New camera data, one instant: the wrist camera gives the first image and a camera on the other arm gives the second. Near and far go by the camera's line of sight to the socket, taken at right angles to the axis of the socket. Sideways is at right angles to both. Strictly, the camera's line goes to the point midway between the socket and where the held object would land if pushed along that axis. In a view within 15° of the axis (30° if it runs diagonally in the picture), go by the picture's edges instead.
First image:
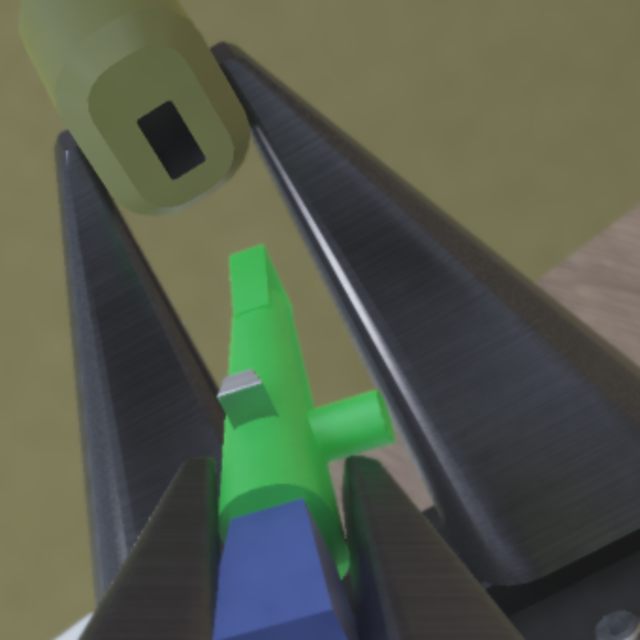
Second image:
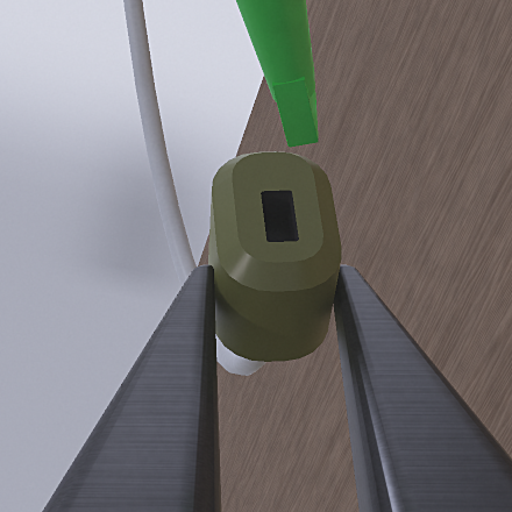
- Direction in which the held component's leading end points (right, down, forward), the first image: [0.04, -0.69, 0.72]

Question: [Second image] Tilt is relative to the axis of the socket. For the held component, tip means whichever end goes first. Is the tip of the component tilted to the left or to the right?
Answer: The tip is tilted to the right.

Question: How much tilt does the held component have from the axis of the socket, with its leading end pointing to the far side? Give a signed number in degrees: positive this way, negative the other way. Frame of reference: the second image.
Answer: -2

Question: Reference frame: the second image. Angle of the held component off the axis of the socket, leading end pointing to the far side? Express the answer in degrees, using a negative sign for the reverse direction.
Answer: -2
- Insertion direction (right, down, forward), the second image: [0.03, 0.59, 0.81]
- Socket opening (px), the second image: [279, 215]

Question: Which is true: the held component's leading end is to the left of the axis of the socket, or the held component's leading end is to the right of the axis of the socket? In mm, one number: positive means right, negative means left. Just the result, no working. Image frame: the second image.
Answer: 1

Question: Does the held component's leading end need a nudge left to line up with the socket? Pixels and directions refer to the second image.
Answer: Yes
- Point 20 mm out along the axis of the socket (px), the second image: [295, 82]
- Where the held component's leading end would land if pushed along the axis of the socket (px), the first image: [194, 166]
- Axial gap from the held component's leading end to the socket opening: 18 mm

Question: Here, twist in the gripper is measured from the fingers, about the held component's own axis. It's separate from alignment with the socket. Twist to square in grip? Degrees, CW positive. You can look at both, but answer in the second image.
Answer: +22°

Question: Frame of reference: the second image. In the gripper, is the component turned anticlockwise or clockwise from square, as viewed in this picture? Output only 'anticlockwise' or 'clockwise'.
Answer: anticlockwise
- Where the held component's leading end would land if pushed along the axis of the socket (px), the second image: [287, 240]
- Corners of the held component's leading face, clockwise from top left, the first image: [228, 253], [263, 242], [292, 305], [258, 316]
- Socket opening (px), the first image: [171, 140]
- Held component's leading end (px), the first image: [260, 279]
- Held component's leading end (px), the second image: [302, 122]

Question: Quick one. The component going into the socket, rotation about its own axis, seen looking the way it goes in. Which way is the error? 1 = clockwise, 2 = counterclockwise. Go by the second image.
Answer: 1

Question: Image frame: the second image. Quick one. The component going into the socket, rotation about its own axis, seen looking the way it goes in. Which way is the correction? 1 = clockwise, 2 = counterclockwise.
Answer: 2
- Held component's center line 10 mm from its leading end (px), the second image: [283, 41]
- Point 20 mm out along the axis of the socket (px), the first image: [244, 264]

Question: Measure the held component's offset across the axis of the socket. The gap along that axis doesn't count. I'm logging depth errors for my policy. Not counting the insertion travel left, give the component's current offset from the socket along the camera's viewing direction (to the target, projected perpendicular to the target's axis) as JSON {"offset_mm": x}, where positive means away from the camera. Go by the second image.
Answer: {"offset_mm": -4}

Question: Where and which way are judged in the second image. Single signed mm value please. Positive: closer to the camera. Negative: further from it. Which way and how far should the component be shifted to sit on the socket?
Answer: -4

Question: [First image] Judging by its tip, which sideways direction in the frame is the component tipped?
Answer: Right

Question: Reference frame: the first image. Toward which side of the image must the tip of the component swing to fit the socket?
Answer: Left
